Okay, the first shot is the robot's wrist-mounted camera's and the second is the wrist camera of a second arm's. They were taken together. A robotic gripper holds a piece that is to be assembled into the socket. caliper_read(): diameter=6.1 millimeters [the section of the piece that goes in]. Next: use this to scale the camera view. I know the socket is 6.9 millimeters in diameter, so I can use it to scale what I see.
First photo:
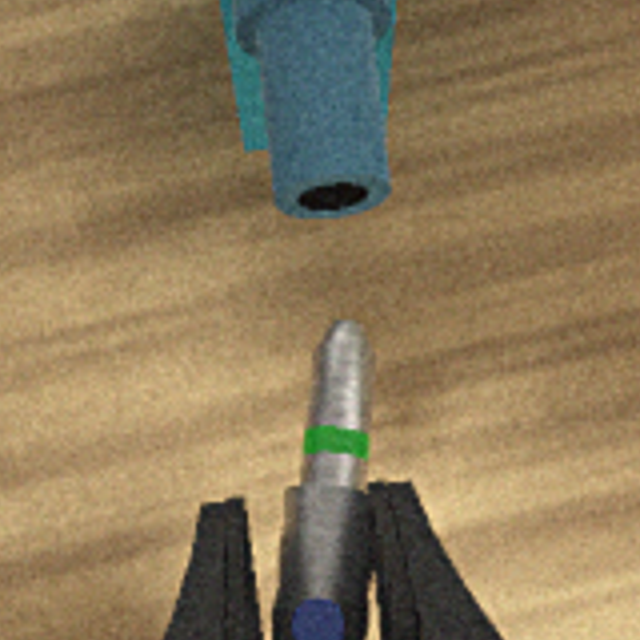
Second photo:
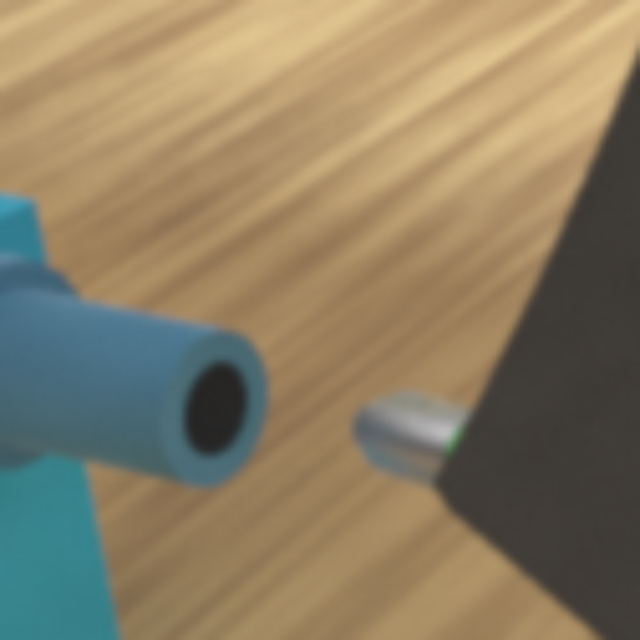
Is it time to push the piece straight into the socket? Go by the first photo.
Not yet. Tilt the piece's back end 11° right and 4° away from the camera, pivoting on its tip. Shift the piece 1.4 mm away from the camera. Then push it straight in.
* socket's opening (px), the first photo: [333, 197]
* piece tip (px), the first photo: [347, 325]
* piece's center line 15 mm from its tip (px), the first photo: [332, 485]
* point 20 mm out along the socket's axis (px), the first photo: [356, 405]
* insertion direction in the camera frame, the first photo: [-0.11, -0.98, 0.14]
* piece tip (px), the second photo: [369, 425]
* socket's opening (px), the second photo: [216, 409]
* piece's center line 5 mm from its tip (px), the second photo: [421, 440]
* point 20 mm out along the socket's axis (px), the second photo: [463, 462]
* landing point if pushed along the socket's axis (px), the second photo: [212, 391]
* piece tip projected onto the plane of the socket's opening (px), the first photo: [331, 192]
